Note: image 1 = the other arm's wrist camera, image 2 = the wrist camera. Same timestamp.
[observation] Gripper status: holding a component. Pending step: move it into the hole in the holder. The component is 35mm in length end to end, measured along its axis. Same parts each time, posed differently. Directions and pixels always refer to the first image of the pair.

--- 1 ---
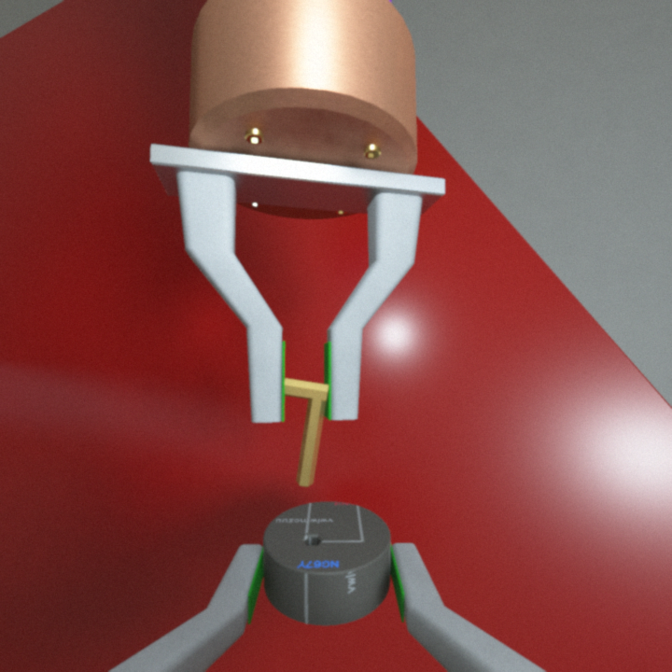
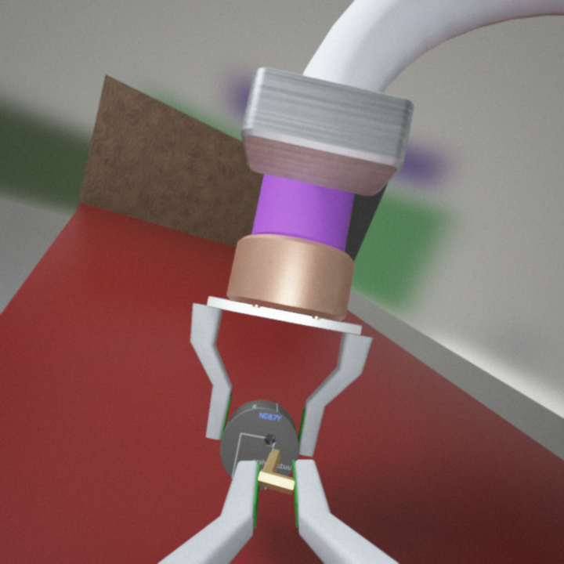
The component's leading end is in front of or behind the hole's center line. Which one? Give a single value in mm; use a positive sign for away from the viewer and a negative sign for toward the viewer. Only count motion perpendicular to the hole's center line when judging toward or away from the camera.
-1.9
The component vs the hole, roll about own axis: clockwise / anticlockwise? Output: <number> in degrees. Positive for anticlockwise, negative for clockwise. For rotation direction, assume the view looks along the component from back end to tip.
-1
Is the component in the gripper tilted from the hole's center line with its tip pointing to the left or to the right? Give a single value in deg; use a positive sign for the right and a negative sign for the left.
-8
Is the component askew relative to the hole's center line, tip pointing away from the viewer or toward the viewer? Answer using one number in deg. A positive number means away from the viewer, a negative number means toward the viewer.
7
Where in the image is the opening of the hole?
(312, 539)

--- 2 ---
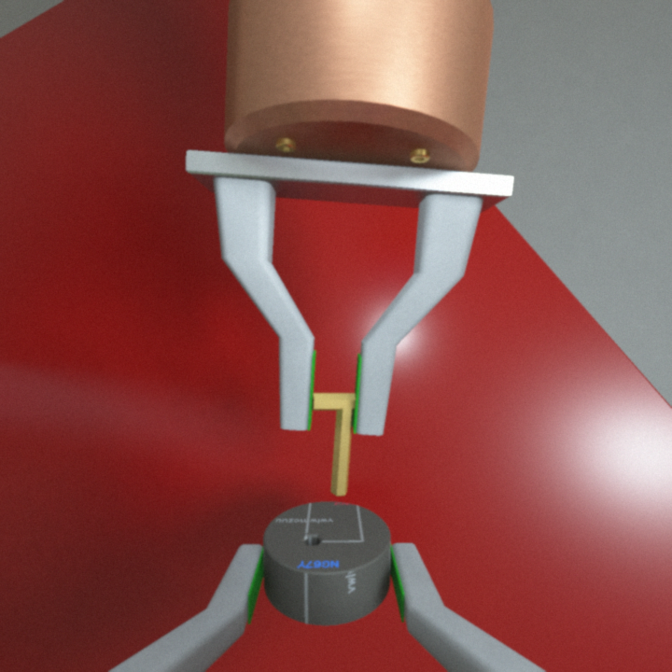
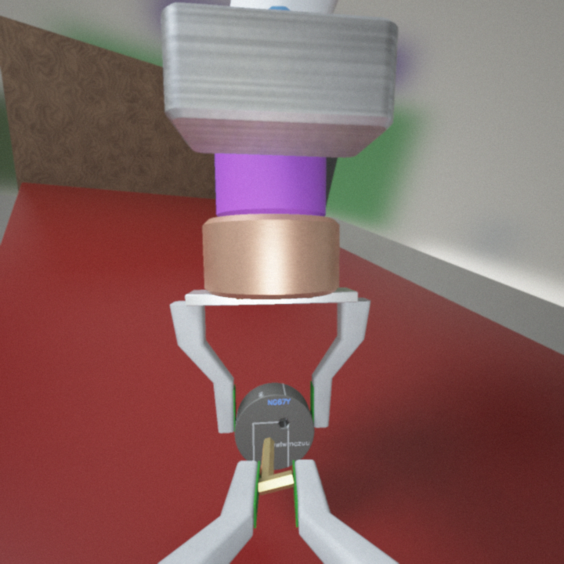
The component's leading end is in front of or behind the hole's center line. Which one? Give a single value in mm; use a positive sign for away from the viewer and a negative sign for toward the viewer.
-0.3
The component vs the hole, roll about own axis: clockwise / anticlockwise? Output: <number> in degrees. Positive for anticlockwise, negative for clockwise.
14
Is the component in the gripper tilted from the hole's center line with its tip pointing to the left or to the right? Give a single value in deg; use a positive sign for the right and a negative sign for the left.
-4
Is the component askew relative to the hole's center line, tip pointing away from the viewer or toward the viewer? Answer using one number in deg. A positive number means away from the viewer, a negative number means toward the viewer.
4
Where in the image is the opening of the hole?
(312, 539)

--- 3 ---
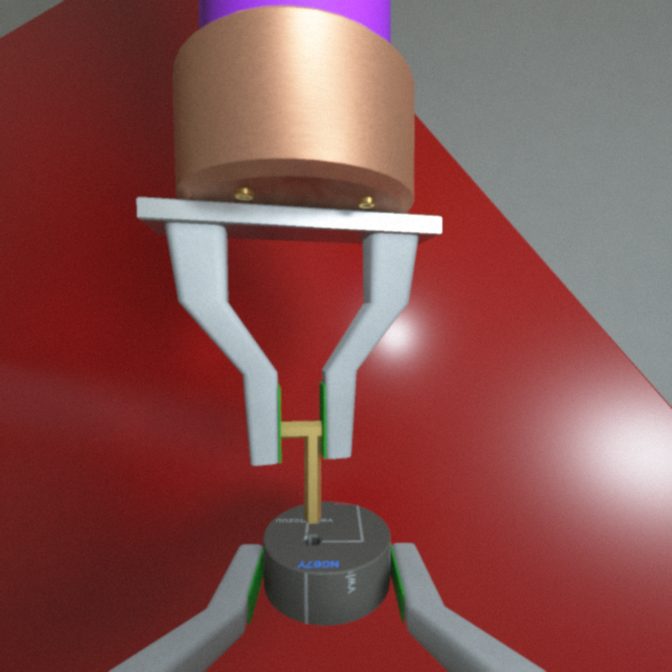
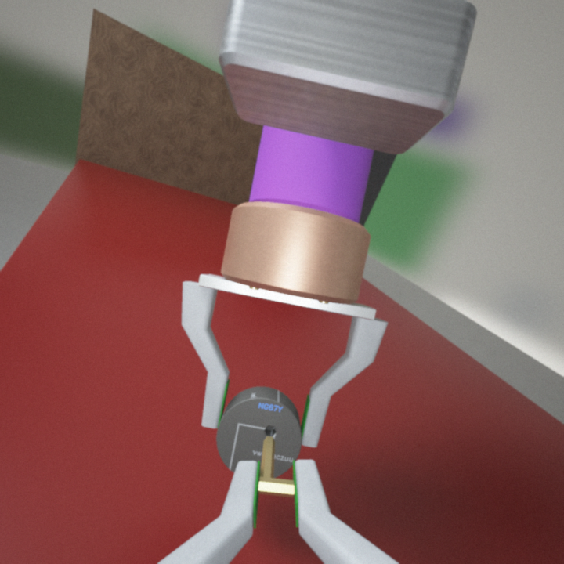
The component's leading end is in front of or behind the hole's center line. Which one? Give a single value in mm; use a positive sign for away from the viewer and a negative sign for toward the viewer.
1.5
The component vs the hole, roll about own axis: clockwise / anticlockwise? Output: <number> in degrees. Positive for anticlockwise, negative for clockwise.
4
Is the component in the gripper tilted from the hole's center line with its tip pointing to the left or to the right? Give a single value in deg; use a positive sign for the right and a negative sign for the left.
0
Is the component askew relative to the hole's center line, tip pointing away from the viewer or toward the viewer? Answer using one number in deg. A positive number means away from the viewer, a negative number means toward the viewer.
-1
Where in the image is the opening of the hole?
(312, 539)
